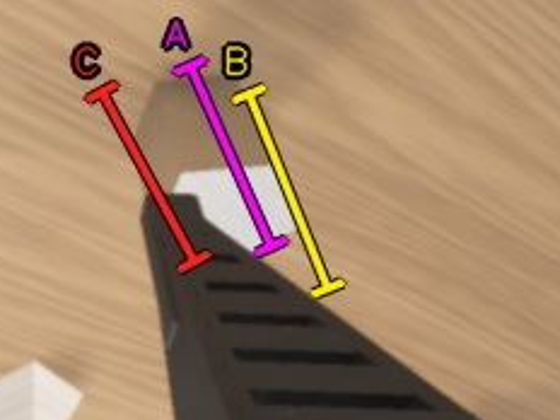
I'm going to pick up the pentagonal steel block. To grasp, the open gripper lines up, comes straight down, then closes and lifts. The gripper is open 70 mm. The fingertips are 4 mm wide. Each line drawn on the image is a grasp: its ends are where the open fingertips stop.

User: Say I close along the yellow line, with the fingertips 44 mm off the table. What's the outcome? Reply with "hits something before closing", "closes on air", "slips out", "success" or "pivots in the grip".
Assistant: closes on air
